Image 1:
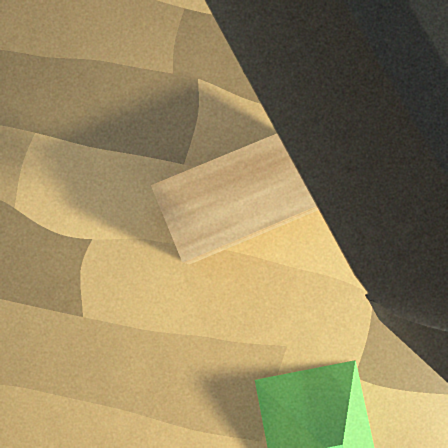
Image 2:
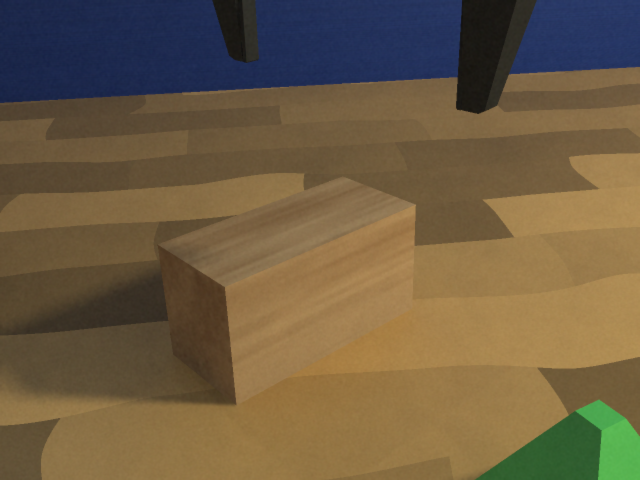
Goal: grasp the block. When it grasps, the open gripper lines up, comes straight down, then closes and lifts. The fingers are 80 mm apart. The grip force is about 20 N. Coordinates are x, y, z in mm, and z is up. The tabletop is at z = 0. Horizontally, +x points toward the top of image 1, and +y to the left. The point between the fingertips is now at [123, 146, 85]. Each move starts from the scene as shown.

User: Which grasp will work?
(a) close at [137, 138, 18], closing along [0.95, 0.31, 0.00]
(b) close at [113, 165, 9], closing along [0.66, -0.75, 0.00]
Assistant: (a)

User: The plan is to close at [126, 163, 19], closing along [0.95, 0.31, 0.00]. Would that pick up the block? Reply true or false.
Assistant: true

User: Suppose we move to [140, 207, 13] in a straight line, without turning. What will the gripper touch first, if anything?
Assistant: The block

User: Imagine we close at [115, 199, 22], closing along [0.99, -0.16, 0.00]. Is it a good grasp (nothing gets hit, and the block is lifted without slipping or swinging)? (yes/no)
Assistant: no

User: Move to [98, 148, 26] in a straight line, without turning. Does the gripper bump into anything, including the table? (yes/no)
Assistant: yes

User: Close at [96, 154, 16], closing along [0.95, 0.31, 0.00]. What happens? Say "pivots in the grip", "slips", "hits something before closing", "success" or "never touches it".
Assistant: hits something before closing

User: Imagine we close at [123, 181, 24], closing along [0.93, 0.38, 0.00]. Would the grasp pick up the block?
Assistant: Yes.

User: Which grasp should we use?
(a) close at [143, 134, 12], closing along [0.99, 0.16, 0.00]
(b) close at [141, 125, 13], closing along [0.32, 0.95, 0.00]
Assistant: (a)

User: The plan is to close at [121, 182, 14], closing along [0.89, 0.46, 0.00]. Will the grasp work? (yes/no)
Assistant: yes

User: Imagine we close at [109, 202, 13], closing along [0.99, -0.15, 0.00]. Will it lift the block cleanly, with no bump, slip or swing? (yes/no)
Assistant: no

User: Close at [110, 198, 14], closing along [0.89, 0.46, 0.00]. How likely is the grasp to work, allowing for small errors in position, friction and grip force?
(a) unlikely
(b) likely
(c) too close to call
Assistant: c
